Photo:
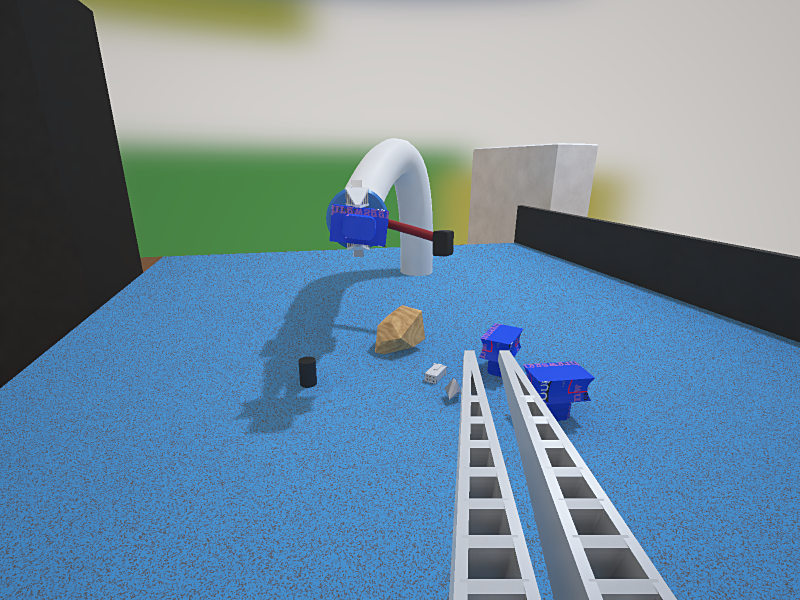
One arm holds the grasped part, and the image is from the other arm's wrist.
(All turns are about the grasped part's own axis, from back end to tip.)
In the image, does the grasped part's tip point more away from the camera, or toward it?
toward
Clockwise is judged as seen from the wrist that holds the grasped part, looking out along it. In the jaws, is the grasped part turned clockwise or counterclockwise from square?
counterclockwise
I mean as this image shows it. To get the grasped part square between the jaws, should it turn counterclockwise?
yes
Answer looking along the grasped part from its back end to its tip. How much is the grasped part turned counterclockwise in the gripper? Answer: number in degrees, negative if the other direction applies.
6.3
